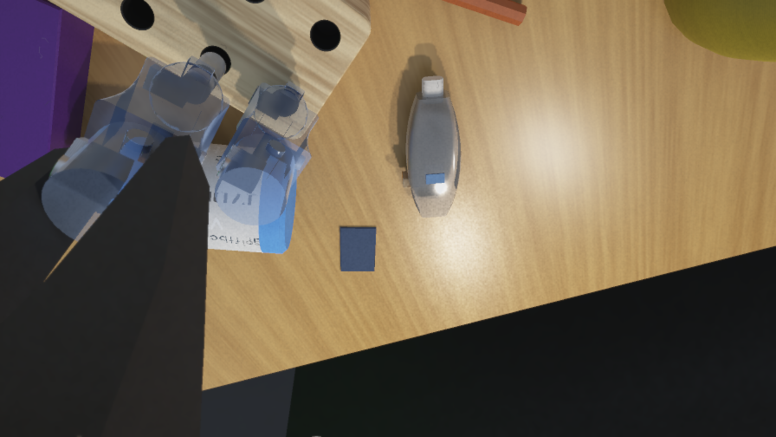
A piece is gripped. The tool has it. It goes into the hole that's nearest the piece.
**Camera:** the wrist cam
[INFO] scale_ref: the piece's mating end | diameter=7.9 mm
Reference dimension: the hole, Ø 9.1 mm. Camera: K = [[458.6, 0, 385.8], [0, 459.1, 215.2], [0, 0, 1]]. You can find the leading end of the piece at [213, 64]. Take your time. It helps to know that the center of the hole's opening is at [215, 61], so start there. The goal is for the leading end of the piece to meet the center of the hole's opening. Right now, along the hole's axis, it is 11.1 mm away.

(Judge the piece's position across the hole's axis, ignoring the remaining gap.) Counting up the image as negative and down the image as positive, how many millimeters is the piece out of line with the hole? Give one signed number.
-2.4 mm
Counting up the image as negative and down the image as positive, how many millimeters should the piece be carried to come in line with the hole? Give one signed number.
+2.4 mm
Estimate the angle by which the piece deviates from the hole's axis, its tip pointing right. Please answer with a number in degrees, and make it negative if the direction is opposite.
0
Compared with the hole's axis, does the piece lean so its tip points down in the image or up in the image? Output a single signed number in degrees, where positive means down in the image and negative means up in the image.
0
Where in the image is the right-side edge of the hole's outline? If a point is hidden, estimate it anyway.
[229, 60]
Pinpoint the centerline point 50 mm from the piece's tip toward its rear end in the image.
[154, 139]
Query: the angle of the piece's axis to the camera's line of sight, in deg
25°
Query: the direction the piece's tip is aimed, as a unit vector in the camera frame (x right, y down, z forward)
[-0.05, -0.59, 0.80]
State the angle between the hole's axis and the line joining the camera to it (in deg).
25°
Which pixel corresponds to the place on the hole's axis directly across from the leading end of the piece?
[206, 72]
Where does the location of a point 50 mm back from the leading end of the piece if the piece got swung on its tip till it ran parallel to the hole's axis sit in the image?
[152, 140]
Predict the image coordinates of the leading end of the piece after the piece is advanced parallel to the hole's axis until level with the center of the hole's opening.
[222, 53]
